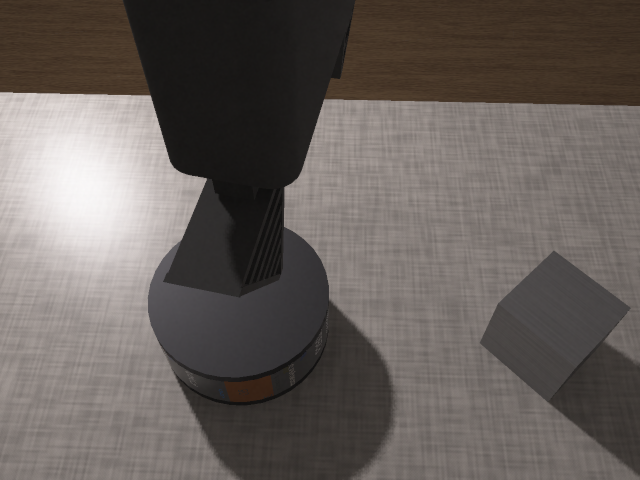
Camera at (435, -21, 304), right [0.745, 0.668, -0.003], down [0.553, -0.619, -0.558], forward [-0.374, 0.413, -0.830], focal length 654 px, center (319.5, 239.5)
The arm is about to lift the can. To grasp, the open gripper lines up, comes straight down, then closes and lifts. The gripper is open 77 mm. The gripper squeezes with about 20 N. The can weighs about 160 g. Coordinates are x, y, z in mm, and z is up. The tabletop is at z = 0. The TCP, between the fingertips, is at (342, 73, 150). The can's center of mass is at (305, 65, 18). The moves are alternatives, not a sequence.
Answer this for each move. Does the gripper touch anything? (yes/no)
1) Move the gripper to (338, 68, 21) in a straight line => yes
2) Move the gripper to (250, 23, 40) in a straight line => no
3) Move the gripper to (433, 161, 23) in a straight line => no
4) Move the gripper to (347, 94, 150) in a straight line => no
